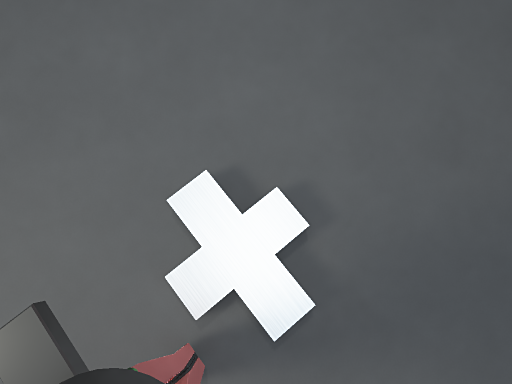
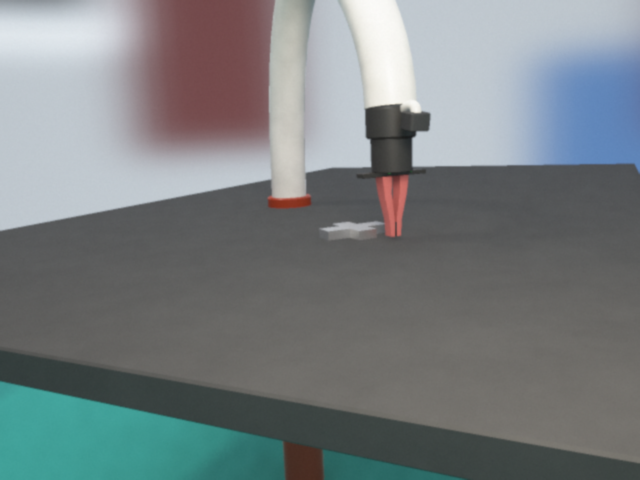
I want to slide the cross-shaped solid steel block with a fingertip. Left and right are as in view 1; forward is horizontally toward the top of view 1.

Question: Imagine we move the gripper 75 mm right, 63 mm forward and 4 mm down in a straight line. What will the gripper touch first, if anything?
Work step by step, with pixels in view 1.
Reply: Path of the gripper's tip: (185, 363) to (317, 247)
Height above the table: 4 mm to 1 mm
After 39 mm, a finger hits the cross-shaped solid steel block at (260, 322).
Answer: The cross-shaped solid steel block
